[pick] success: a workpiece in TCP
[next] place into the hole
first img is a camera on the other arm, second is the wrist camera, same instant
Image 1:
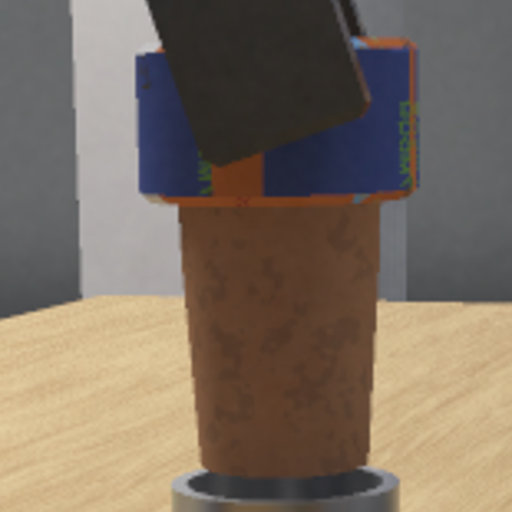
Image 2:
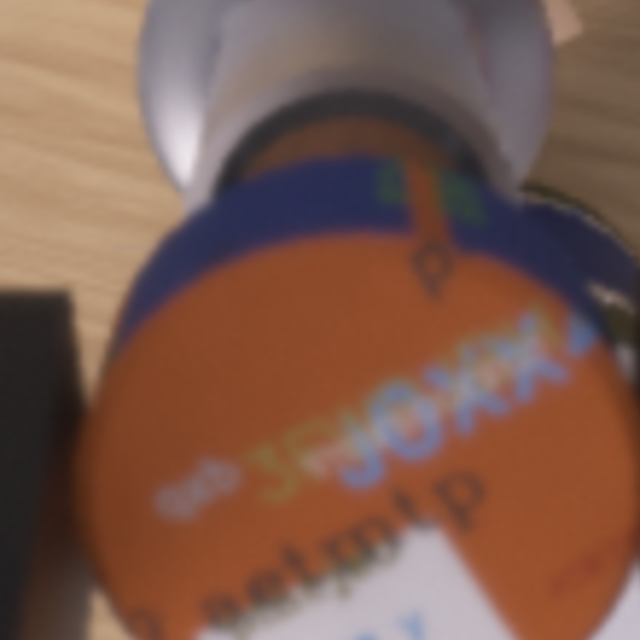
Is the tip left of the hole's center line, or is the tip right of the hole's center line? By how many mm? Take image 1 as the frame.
0 mm
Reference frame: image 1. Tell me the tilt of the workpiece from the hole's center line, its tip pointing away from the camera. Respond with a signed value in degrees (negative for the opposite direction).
0.0
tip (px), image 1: (284, 462)
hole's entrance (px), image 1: (285, 481)
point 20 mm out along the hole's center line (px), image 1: (281, 292)
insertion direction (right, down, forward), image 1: [0.02, 0.98, 0.20]
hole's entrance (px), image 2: (352, 229)
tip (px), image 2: (352, 239)
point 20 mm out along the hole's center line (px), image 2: (356, 328)
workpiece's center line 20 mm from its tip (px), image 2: (357, 341)
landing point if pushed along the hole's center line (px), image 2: (352, 230)
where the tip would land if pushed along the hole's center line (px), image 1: (285, 481)
